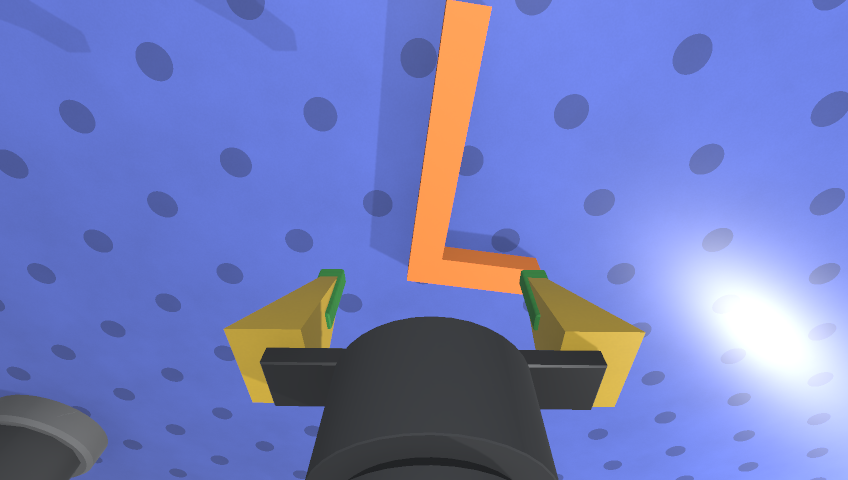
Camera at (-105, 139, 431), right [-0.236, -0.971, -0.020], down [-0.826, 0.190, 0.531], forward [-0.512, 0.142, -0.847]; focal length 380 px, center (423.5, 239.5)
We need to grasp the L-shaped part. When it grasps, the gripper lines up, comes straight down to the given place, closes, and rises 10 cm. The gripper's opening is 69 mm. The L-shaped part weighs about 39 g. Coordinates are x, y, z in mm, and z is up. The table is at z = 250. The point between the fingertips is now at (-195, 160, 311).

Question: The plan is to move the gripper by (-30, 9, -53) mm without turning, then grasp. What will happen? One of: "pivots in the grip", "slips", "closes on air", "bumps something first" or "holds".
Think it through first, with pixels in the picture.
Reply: Open fingertips: (367, 263) and (491, 263)
Their height above the table: 9 mm
Way in: a finger hits the L-shaped part at (493, 273).
Answer: bumps something first

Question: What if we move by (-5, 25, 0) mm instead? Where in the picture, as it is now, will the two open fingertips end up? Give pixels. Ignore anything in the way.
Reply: (292, 296) and (458, 297)

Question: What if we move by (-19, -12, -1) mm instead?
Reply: (388, 304) and (553, 305)

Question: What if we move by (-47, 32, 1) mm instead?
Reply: (315, 366) and (462, 367)

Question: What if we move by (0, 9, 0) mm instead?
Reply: (323, 279) and (496, 280)

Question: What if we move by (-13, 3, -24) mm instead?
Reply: (357, 266) and (505, 267)

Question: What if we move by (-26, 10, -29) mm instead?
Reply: (356, 284) and (494, 285)

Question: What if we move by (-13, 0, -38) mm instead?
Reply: (368, 248) and (507, 249)

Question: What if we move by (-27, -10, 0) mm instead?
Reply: (387, 321) and (549, 322)
